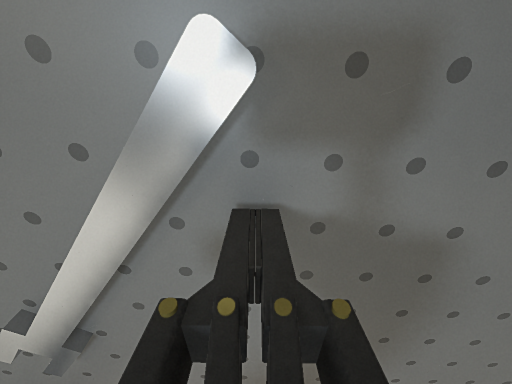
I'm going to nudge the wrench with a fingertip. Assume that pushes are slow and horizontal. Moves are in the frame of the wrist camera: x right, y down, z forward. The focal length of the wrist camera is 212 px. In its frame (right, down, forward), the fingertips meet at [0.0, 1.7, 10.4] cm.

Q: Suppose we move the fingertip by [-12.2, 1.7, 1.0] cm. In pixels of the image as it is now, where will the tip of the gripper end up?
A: [28, 254]

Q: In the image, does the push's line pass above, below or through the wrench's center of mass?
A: Above it

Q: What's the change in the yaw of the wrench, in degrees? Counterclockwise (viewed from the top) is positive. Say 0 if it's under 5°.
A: 28

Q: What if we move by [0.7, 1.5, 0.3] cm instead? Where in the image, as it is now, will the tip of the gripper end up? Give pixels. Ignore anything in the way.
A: [269, 254]

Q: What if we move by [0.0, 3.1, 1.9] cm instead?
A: [255, 273]
